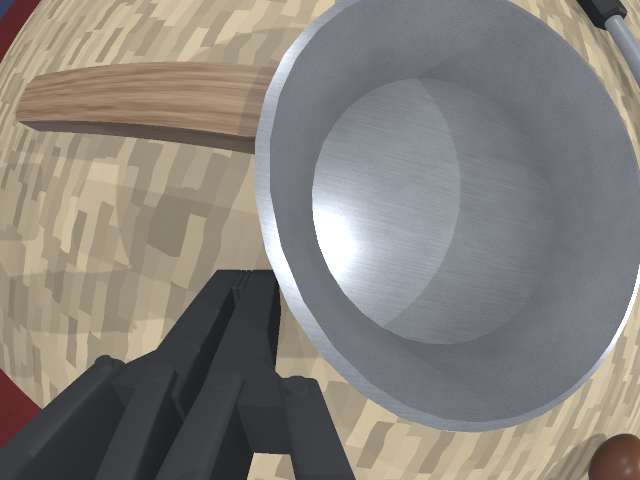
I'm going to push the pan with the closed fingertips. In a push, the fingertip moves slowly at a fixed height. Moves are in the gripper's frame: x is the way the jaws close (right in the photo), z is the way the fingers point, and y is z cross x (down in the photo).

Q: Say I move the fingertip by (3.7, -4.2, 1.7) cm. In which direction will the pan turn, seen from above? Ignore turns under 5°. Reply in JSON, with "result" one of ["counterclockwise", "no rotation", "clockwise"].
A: {"result": "clockwise"}
